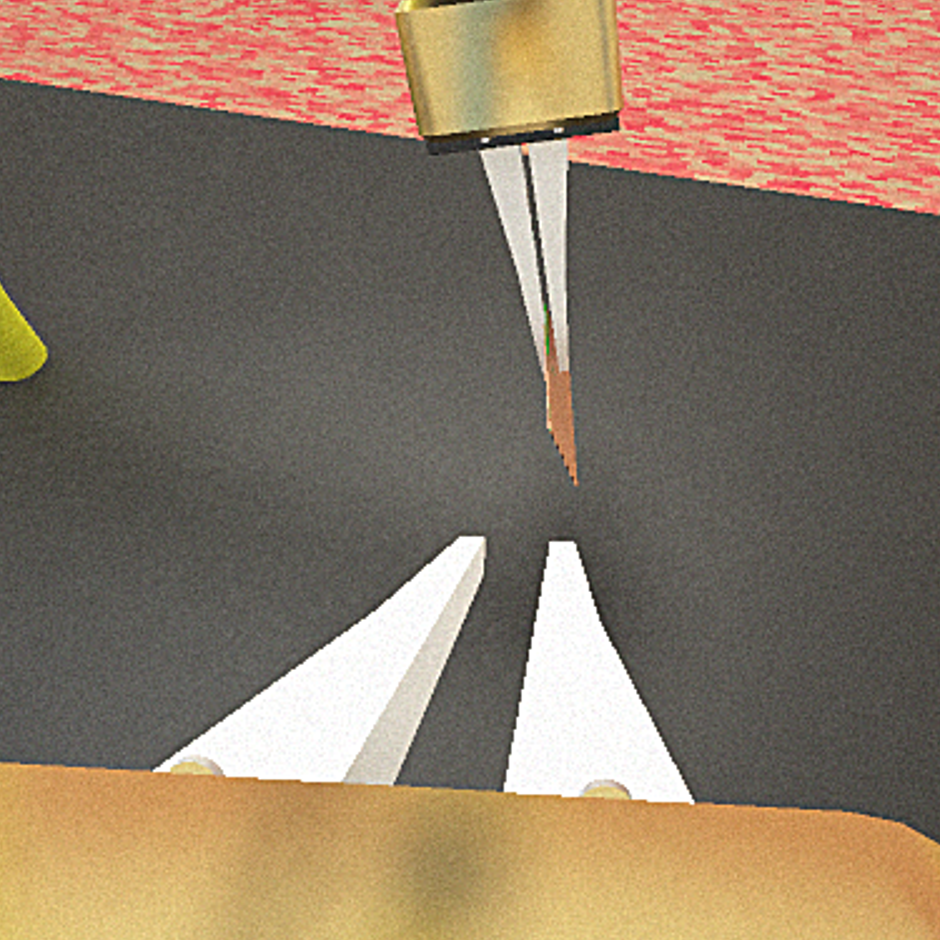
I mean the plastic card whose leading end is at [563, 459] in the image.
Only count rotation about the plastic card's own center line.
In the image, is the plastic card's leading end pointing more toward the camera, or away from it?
Toward
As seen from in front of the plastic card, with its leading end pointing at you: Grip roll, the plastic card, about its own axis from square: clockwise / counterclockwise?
Counterclockwise
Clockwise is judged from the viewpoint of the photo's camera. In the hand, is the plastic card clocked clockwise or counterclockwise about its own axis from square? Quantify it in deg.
Counterclockwise, 8.8 deg
